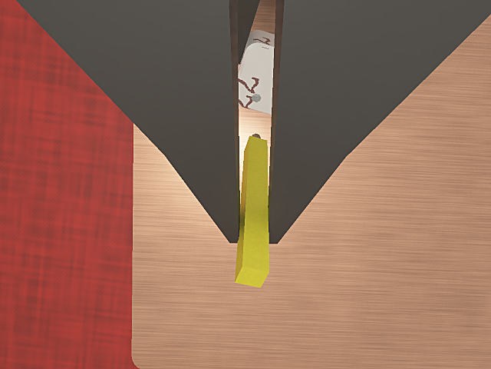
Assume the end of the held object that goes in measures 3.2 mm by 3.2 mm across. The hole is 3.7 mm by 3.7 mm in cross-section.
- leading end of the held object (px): x=255, y=137
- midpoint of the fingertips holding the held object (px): x=253, y=234
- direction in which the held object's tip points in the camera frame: [0.04, -0.66, 0.75]
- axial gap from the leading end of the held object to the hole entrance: 29.7 mm
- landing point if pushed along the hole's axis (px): x=256, y=98
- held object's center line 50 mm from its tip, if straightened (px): x=254, y=246
